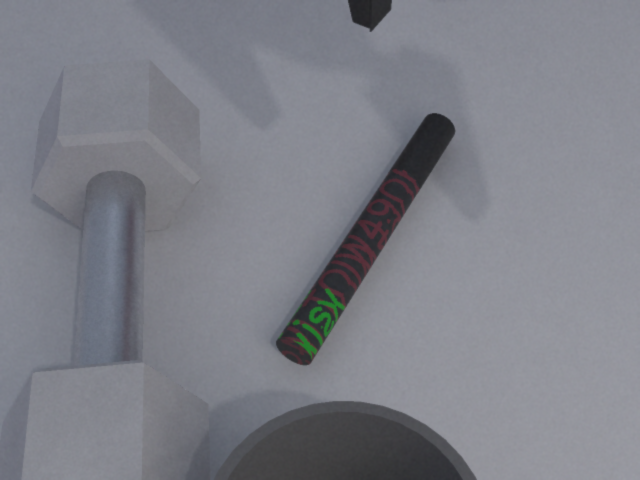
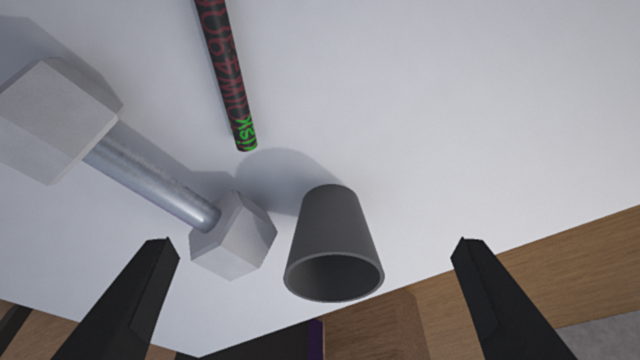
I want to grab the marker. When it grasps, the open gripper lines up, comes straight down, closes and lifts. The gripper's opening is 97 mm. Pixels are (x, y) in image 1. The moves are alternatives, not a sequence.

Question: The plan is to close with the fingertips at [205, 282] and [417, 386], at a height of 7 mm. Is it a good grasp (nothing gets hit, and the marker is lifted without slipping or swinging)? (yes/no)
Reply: yes

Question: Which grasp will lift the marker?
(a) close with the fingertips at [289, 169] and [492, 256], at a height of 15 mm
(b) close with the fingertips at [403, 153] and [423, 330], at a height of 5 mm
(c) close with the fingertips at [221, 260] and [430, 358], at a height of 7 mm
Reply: (c)

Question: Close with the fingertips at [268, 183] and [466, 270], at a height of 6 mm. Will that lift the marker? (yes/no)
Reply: yes

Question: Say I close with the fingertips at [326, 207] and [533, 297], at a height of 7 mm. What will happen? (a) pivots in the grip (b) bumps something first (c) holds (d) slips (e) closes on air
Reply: c

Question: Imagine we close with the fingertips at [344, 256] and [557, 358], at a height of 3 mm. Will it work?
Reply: No.

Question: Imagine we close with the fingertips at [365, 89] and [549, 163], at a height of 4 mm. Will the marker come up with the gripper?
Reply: No

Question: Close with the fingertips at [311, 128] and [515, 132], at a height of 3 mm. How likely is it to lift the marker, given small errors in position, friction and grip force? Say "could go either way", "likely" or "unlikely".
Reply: could go either way

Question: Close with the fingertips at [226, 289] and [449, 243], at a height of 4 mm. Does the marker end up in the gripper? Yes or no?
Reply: Yes
